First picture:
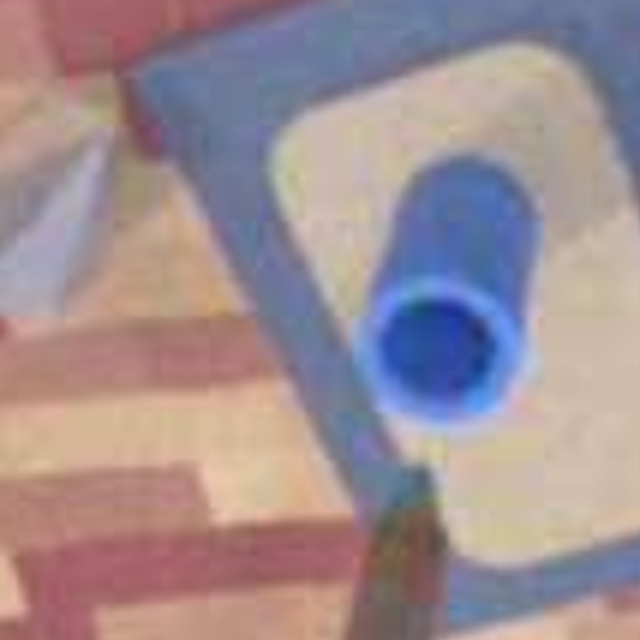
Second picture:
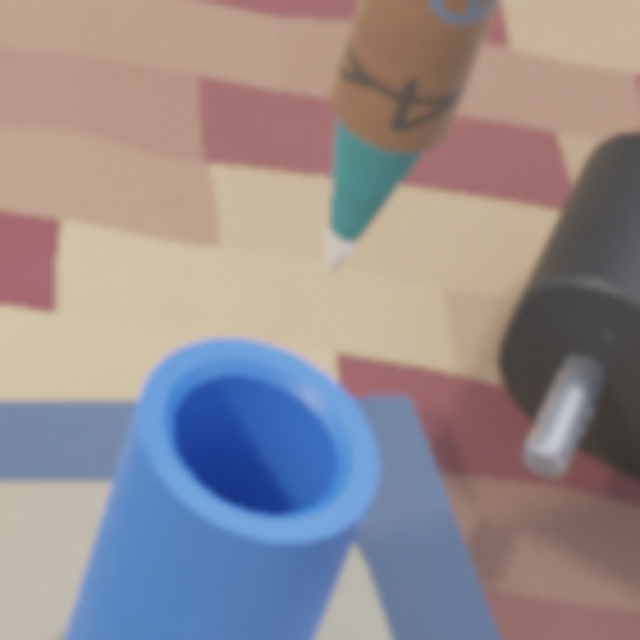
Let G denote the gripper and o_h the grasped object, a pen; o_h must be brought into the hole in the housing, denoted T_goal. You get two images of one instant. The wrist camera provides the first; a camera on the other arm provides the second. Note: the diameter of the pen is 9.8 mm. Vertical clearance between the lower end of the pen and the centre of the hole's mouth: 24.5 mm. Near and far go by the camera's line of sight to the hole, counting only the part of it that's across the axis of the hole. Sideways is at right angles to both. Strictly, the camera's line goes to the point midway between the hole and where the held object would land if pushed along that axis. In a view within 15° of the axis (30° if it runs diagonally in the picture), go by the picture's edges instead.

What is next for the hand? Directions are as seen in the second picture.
It's lined up and straight, so push it straight in.
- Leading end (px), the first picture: (426, 449)
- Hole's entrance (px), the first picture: (438, 352)
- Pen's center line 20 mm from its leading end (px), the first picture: (407, 541)
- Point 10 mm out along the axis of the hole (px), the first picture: (430, 389)
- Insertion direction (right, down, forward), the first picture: [0.01, -0.54, 0.84]
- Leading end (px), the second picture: (331, 267)
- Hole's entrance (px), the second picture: (257, 437)
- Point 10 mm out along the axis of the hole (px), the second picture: (281, 368)
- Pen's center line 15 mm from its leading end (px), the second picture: (374, 150)
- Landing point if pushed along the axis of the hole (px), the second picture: (268, 441)
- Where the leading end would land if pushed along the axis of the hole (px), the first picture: (446, 353)
